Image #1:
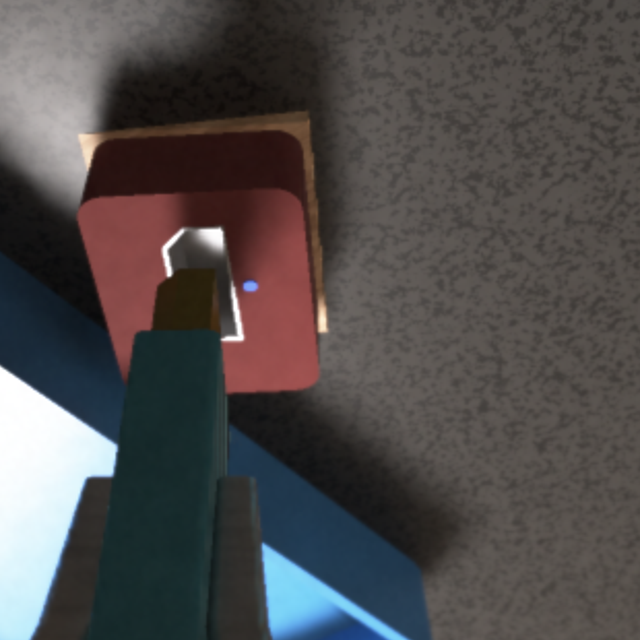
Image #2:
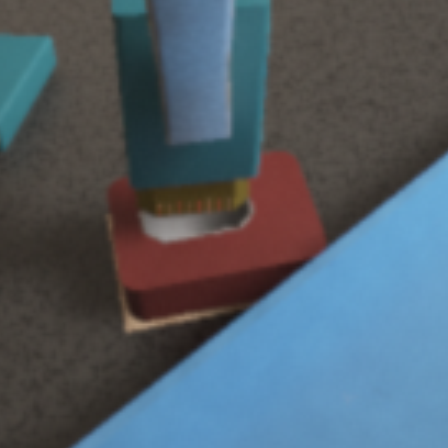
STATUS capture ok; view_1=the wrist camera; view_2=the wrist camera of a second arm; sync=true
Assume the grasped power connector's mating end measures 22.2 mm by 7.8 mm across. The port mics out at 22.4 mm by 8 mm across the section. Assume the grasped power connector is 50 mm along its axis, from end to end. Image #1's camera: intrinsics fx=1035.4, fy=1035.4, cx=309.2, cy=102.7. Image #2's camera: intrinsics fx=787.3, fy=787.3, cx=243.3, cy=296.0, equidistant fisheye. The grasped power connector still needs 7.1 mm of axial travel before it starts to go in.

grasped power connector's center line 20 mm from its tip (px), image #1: (177,455)
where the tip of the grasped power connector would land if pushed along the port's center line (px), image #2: (194,222)
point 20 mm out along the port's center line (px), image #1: (189,405)
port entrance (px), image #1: (202,286)
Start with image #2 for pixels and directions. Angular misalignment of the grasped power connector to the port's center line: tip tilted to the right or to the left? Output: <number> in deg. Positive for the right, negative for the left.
-2.4
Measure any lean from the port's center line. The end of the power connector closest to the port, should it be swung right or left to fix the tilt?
It should be swung right.
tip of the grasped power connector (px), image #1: (191,321)
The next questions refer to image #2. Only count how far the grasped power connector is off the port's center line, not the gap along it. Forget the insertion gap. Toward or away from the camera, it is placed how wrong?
Too much toward the camera
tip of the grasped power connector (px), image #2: (192,200)
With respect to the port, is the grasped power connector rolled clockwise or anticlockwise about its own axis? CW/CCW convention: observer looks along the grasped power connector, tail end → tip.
clockwise
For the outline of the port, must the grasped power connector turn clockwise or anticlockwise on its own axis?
anticlockwise
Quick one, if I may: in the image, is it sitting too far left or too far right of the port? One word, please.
left
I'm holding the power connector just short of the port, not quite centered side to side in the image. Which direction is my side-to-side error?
Leftward.
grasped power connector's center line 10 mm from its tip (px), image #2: (191,165)
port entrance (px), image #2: (198,218)
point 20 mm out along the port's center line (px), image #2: (193,151)
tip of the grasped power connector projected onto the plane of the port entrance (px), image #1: (196,282)
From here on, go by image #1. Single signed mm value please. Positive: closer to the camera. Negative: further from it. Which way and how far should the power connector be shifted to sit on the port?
-0.8
